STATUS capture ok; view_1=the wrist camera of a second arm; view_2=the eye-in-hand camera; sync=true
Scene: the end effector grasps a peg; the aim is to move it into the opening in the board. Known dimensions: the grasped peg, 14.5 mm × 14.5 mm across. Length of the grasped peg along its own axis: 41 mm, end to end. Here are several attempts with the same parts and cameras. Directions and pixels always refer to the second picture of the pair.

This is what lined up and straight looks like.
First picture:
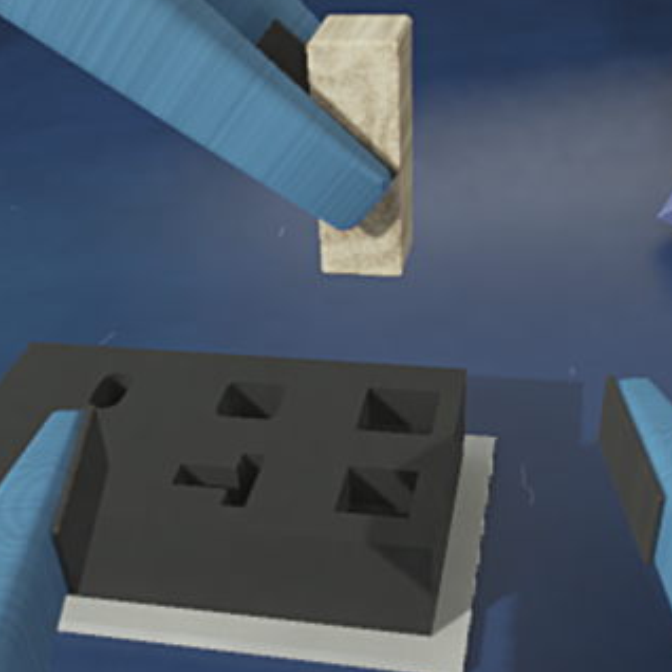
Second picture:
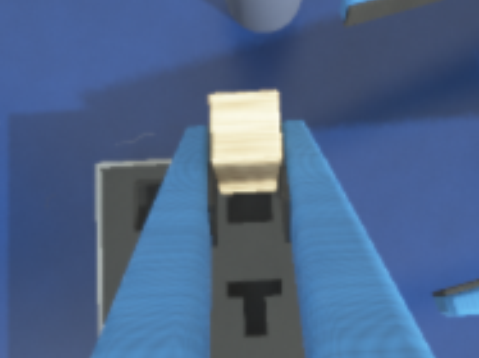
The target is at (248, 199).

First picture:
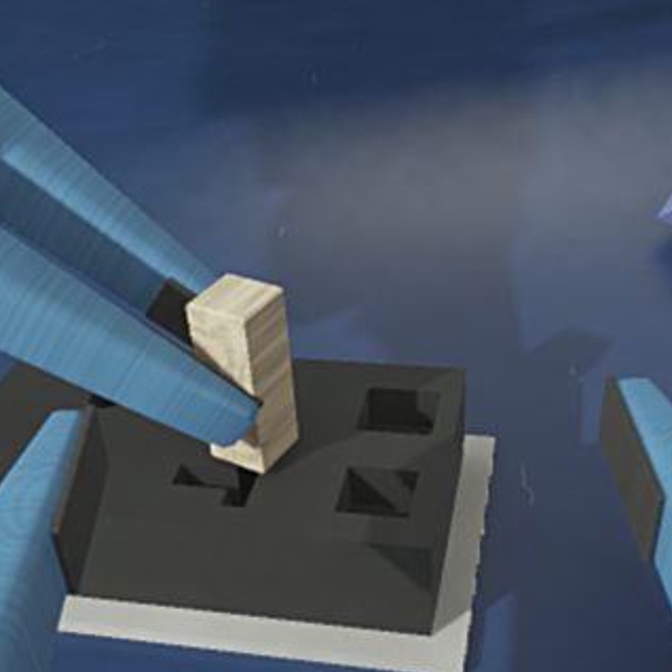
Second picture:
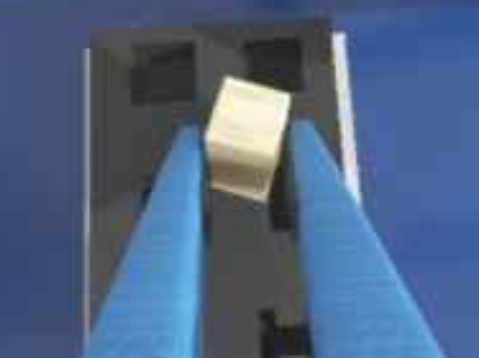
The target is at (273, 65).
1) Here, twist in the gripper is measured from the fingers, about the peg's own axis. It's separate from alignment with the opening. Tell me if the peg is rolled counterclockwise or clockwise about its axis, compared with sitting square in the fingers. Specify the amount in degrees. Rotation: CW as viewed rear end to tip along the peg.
20° clockwise
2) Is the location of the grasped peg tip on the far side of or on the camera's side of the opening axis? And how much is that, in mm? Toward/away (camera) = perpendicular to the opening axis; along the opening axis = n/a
31.1 mm to the camera's side
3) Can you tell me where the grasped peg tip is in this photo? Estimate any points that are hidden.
(245, 169)

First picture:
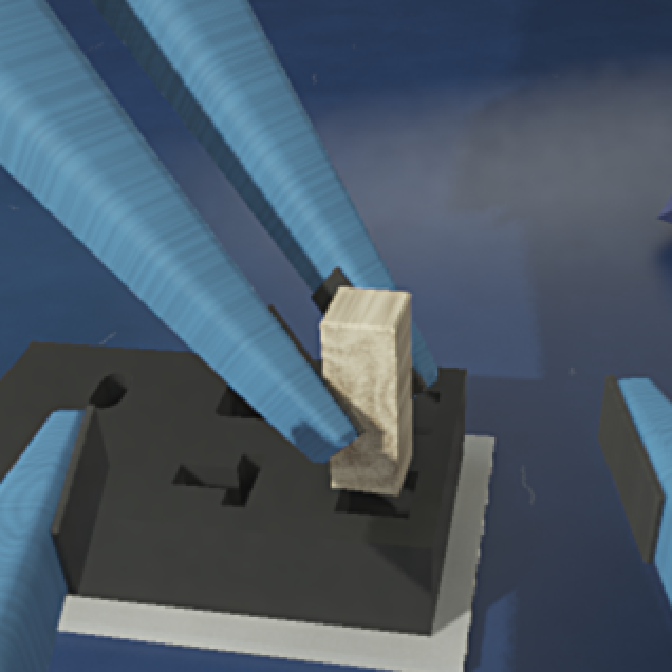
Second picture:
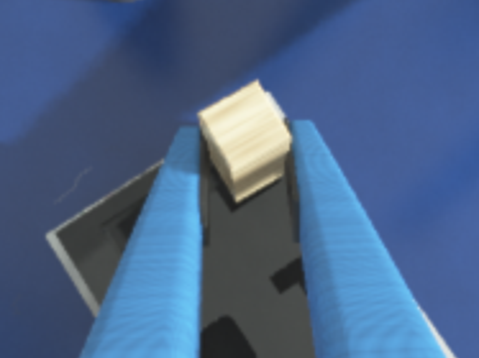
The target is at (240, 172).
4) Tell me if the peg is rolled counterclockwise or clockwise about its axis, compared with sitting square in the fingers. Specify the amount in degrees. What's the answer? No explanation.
27° counterclockwise
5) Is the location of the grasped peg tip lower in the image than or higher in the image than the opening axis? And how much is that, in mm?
0.6 mm higher
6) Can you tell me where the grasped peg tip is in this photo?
(246, 165)

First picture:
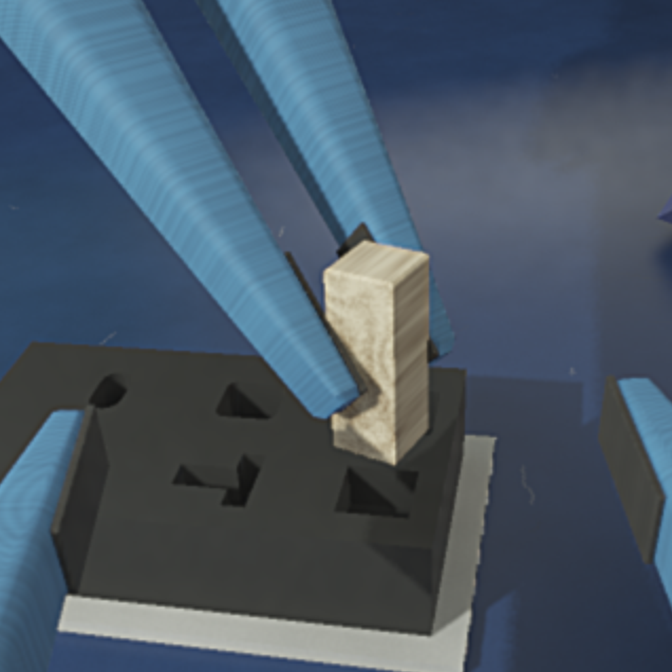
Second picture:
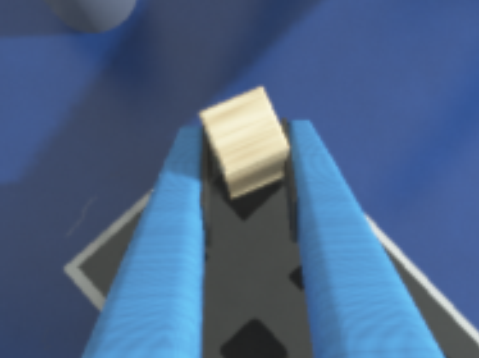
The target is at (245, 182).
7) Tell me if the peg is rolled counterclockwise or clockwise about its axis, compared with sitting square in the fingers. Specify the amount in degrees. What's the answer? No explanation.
20° counterclockwise
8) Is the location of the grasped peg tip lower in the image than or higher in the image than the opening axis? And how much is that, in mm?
2.5 mm higher
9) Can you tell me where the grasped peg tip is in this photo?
(246, 163)

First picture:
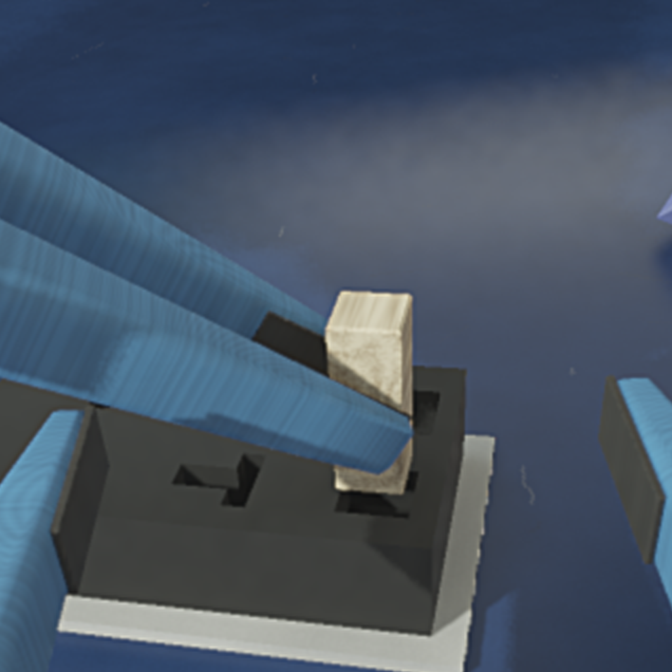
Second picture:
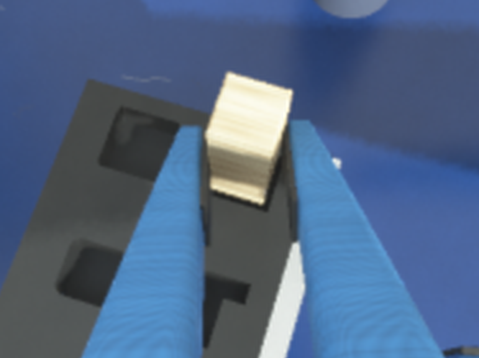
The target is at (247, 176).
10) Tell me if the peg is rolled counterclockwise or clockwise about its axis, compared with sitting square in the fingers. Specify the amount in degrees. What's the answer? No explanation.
20° clockwise
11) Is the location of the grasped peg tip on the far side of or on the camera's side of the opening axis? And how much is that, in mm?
0.3 mm to the camera's side
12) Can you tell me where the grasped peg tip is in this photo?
(244, 171)

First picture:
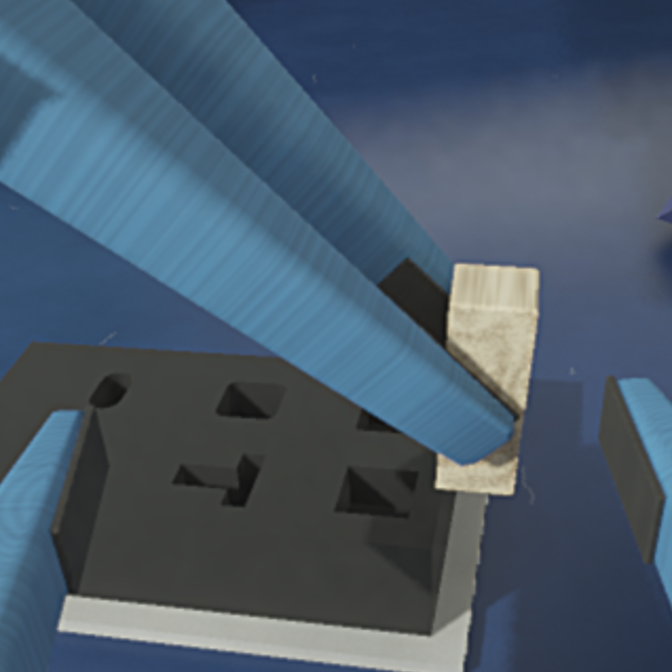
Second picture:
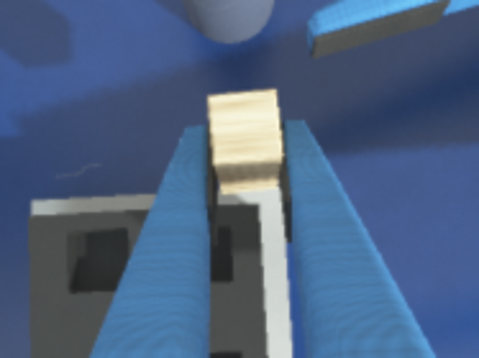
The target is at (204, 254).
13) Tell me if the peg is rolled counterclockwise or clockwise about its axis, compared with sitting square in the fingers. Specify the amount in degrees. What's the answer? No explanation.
3° counterclockwise
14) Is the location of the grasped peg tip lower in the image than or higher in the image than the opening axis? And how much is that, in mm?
23.4 mm higher
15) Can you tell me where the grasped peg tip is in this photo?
(246, 165)
